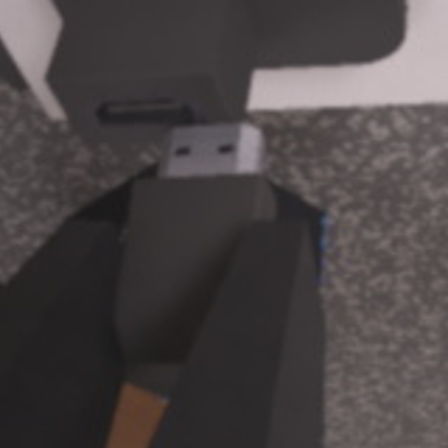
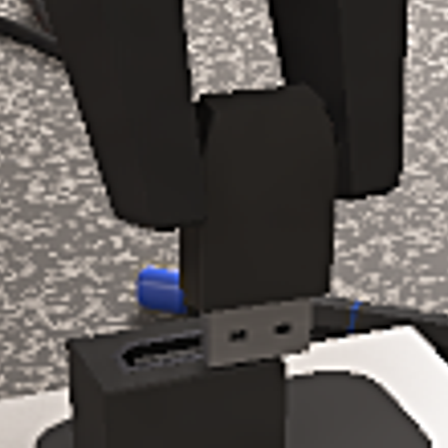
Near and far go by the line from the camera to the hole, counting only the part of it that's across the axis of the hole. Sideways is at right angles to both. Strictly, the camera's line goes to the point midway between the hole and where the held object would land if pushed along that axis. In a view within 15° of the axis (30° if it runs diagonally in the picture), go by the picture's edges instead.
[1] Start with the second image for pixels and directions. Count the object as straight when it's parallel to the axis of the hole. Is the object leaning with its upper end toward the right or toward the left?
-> Its upper end is leaning toward the right.
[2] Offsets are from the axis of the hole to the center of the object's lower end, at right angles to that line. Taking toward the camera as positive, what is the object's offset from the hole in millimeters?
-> 1.7 mm
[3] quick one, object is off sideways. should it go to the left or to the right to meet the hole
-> to the left
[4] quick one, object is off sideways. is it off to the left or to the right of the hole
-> to the right
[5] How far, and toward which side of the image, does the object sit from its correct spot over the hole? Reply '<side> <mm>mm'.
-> right 10.1mm
